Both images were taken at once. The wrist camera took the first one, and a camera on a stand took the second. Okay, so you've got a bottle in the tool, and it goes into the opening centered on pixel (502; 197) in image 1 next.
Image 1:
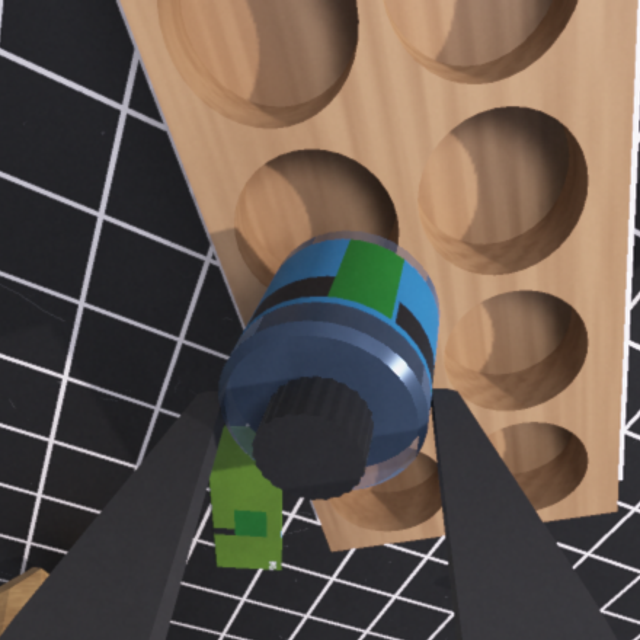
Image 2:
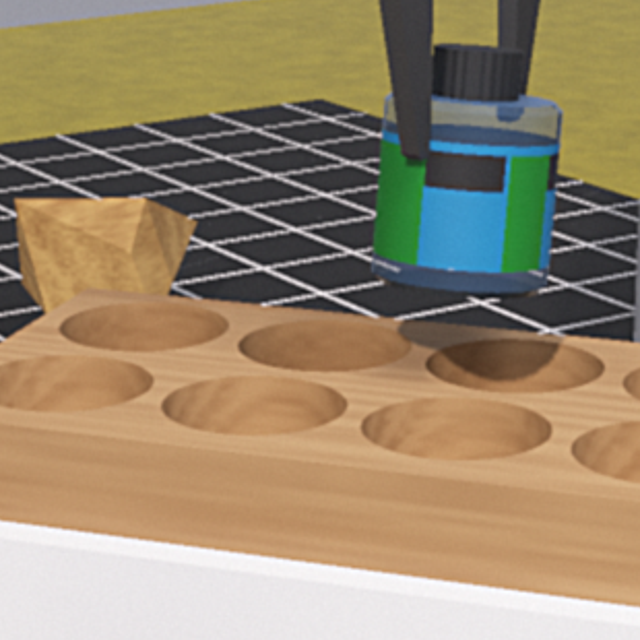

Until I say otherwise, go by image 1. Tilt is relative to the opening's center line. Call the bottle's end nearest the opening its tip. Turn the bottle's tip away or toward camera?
toward
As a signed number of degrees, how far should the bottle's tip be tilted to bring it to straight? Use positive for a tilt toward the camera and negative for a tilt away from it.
+2°
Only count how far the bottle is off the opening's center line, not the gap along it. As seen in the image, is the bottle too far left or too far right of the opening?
Too far left
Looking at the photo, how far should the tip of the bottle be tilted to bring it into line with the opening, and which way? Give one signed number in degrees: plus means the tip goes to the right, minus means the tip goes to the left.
-7°
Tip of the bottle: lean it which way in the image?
Left
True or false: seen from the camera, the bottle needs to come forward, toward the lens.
True
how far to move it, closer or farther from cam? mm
closer, 12.8 mm
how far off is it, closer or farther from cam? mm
farther, 12.8 mm
